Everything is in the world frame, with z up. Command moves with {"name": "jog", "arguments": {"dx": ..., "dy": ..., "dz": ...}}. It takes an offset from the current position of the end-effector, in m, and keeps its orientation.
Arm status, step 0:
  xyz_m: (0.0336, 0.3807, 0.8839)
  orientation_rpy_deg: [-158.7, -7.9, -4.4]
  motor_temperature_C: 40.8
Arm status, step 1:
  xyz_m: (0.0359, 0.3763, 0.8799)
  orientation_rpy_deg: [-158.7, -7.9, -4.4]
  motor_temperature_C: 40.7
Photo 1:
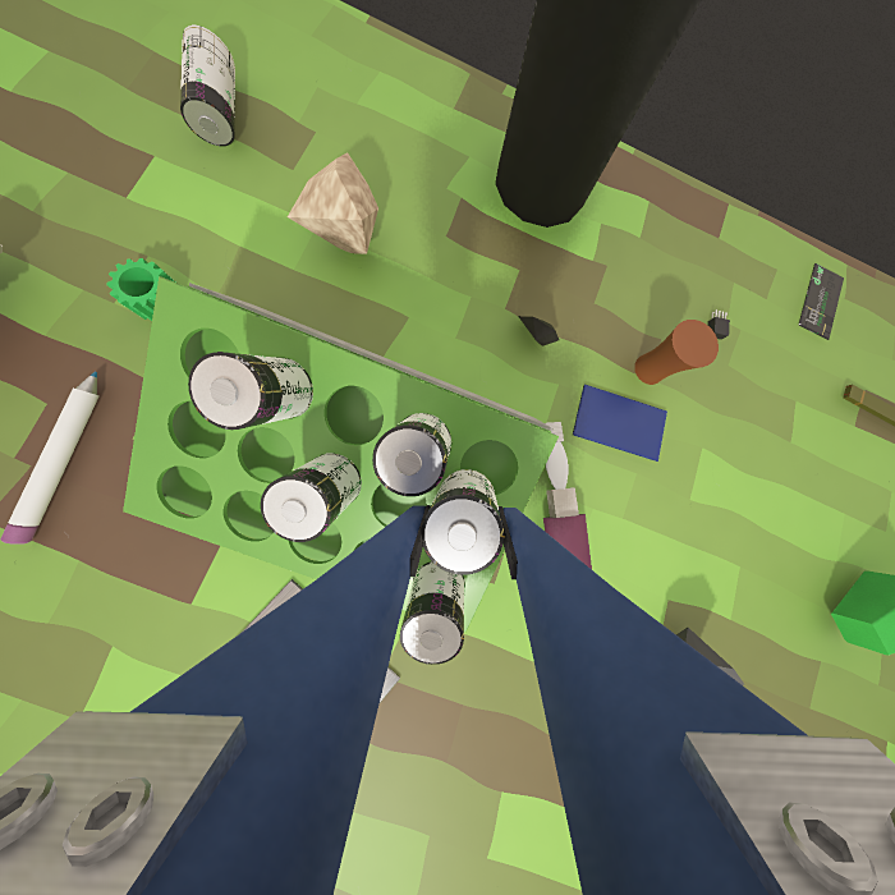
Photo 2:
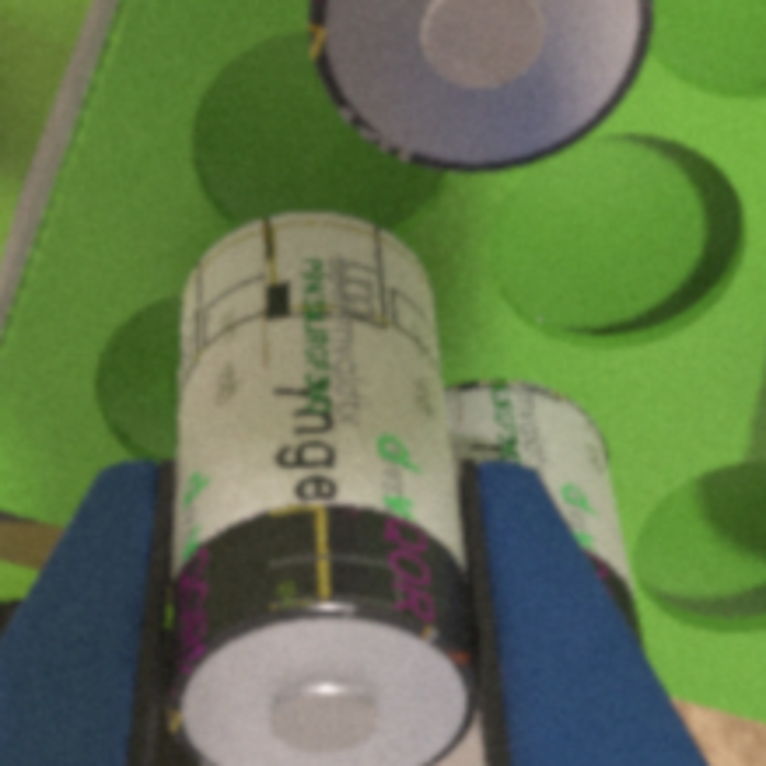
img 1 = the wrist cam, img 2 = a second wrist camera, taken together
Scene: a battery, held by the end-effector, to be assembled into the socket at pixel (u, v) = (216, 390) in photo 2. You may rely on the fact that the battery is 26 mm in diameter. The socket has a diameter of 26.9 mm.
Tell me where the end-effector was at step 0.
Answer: (0.0336, 0.3807, 0.8839)

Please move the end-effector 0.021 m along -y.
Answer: {"name": "jog", "arguments": {"dx": 0.0000, "dy": -0.0210, "dz": 0.0000}}
